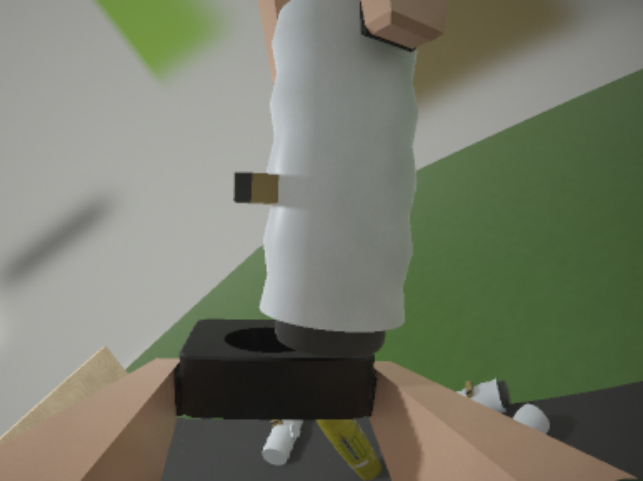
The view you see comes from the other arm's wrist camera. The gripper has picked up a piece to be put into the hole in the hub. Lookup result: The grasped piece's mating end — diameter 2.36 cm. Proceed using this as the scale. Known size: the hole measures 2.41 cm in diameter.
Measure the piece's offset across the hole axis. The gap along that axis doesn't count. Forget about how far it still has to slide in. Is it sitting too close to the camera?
Yes
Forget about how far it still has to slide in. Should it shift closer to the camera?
No
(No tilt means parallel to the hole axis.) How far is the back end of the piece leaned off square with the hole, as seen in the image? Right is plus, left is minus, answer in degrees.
2°
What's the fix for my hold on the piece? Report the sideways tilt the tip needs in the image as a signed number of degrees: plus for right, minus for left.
2°
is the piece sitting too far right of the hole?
yes
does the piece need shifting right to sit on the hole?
no
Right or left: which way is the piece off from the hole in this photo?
It's off to the right.
